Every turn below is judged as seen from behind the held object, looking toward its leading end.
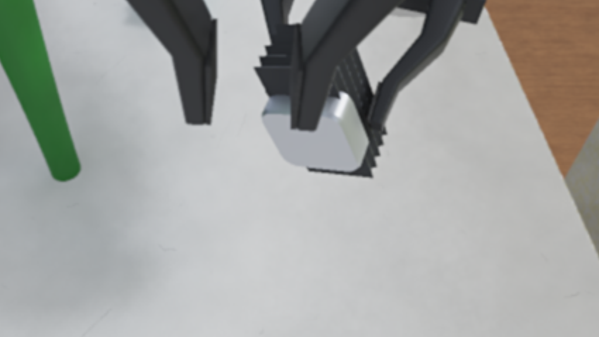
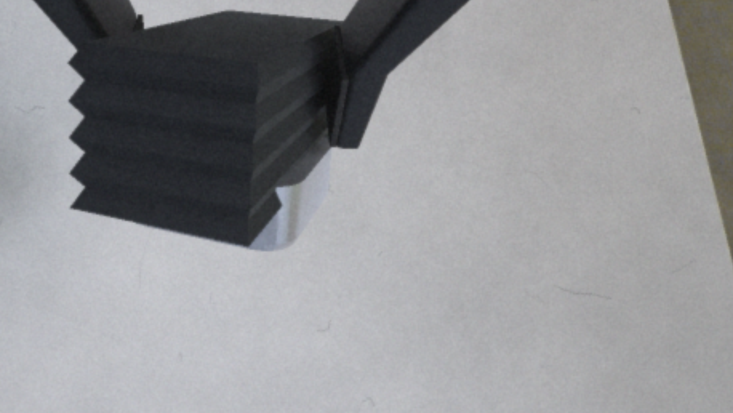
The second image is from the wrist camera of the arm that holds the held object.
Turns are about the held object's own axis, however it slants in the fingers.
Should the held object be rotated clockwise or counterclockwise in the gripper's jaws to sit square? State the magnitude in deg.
20.0° counterclockwise
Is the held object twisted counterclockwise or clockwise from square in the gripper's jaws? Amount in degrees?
20.0° clockwise
